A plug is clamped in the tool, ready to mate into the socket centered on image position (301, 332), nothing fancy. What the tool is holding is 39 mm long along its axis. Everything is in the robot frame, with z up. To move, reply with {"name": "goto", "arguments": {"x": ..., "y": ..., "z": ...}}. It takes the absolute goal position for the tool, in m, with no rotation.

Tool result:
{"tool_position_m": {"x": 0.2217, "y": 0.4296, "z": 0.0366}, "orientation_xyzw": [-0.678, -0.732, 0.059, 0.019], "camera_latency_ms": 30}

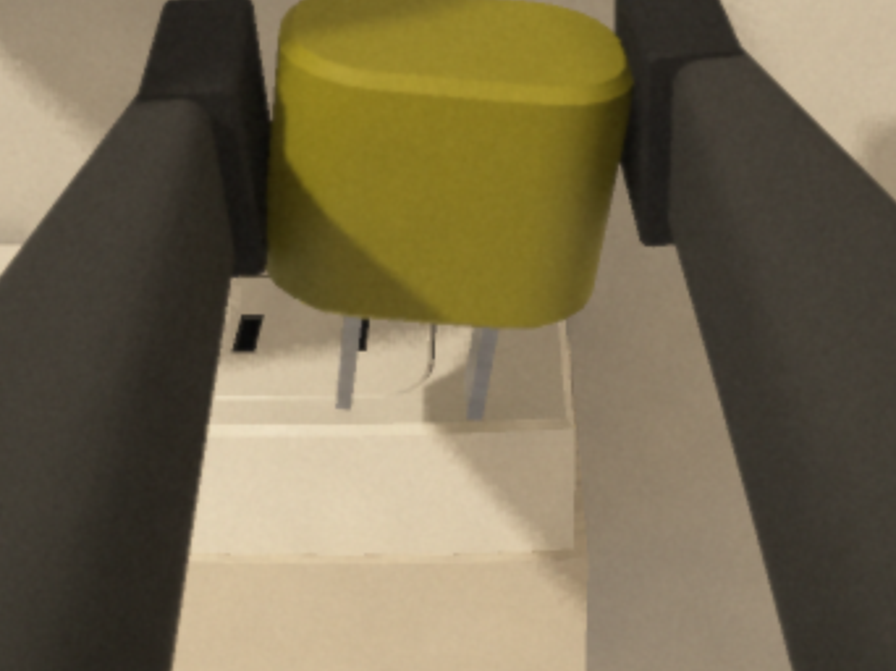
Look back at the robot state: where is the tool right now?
{"x": 0.2217, "y": 0.4296, "z": 0.0366}
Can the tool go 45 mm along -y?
{"name": "goto", "arguments": {"x": 0.2217, "y": 0.3846, "z": 0.0366}}
